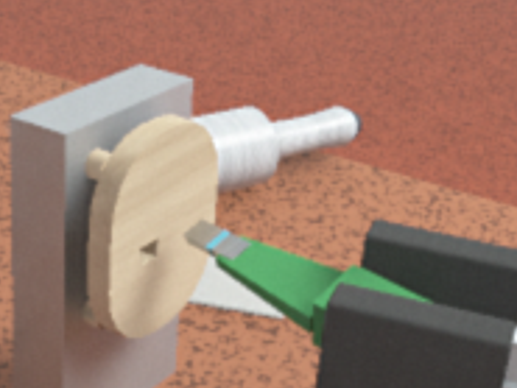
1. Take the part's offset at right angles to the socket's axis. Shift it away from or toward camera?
Toward
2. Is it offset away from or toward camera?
Away
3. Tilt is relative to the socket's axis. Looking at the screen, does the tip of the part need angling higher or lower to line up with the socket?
Lower
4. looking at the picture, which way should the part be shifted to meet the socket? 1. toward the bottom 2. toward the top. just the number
1
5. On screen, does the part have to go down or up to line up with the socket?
Down
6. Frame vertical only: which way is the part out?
Toward the top
